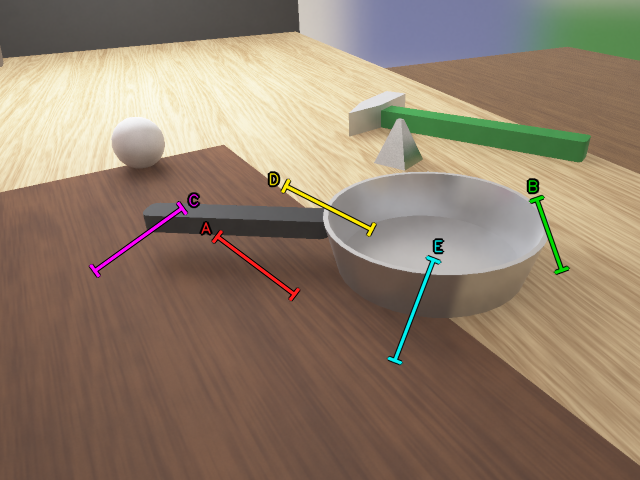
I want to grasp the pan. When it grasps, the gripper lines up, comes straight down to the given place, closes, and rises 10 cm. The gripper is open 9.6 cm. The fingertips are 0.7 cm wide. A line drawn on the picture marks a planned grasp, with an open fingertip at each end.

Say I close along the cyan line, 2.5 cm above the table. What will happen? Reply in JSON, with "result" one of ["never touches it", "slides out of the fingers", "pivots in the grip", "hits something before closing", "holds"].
{"result": "pivots in the grip"}
